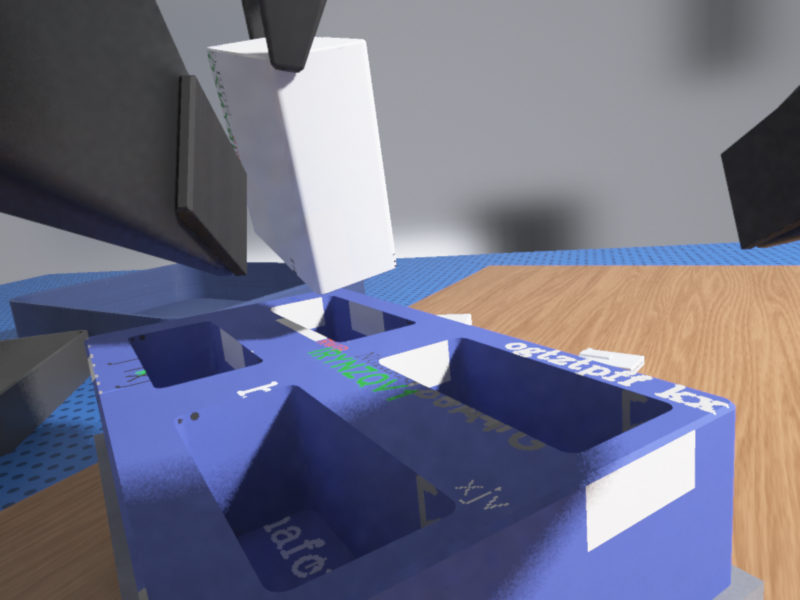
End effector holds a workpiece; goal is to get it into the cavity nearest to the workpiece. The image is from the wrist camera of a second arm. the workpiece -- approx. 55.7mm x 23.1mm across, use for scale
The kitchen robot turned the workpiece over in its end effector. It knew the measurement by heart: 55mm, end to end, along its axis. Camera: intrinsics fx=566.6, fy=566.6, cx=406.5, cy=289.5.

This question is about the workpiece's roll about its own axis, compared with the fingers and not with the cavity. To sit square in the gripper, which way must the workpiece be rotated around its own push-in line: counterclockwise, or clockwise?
It must be rotated clockwise, by 12 degrees.

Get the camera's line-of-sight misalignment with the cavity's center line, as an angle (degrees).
77°

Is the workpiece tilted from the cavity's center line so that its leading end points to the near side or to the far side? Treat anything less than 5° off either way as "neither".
far side

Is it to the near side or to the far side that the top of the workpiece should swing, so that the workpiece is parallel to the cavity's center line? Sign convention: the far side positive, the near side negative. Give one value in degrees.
+17

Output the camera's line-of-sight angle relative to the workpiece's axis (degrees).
67°

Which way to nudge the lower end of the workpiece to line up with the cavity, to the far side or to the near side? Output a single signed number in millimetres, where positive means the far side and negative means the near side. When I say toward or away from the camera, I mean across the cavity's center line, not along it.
-0.9

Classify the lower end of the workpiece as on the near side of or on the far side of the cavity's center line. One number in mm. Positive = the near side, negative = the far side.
-0.9

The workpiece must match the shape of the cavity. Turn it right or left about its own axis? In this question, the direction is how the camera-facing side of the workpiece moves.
right

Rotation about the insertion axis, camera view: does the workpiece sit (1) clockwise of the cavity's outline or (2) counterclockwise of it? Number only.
1

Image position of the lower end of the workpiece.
[318, 248]

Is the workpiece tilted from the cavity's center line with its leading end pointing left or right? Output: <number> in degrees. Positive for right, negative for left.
+4

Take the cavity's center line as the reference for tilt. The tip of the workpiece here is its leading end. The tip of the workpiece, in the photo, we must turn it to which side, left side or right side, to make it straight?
left

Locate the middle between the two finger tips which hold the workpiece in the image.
[280, 97]

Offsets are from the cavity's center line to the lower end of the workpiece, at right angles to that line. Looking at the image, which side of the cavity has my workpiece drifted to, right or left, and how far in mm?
Left, 2.3 mm

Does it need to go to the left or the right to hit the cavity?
right

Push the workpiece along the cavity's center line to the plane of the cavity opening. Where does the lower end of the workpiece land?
[327, 315]

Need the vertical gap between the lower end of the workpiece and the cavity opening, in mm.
20.4 mm

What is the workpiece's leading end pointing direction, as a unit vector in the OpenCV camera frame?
[0.11, 0.87, 0.48]
